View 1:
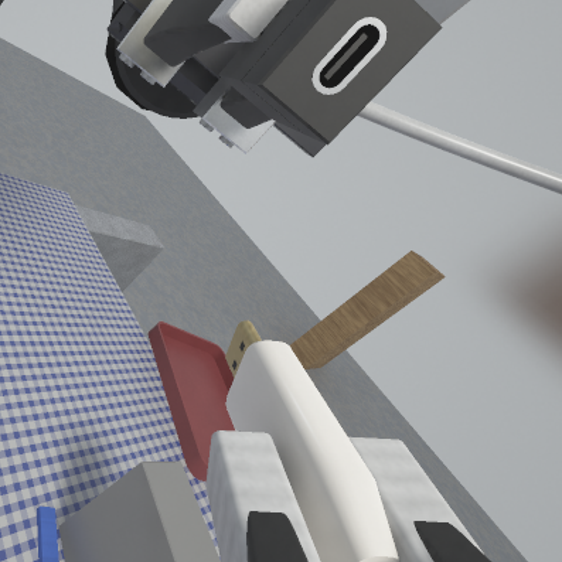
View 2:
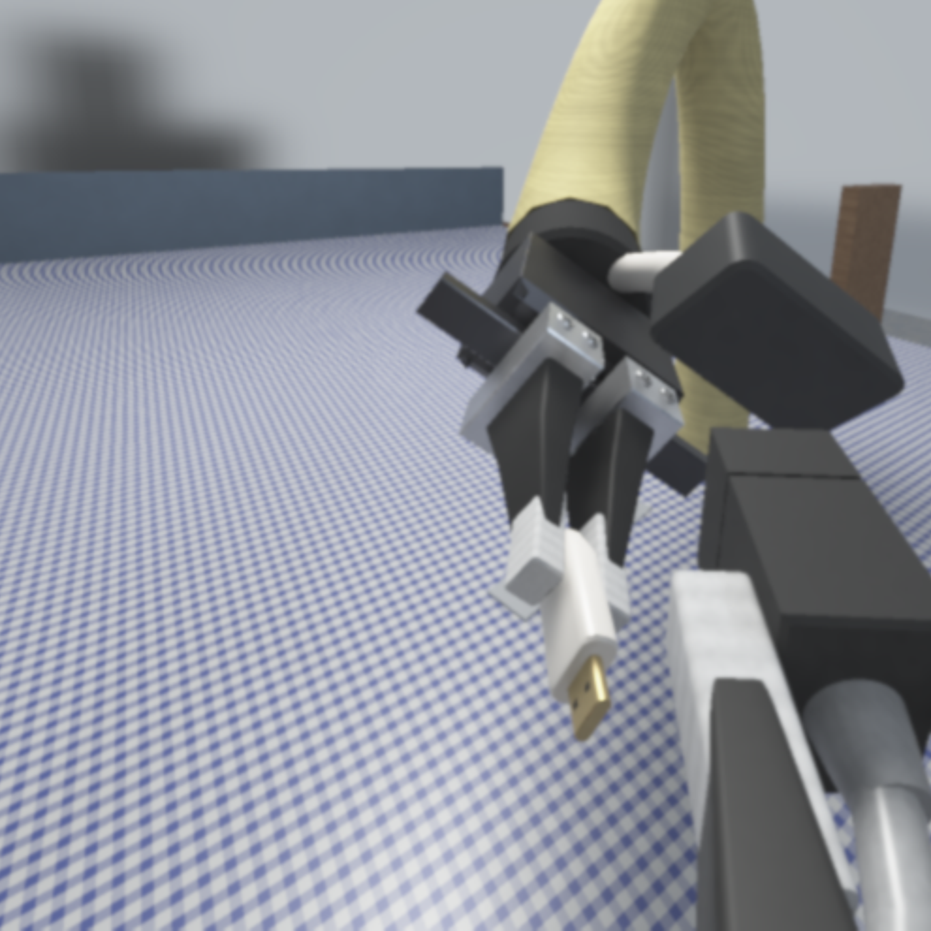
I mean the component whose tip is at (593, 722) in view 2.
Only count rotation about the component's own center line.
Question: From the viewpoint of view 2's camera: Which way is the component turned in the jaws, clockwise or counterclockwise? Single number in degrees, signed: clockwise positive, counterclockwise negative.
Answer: -10
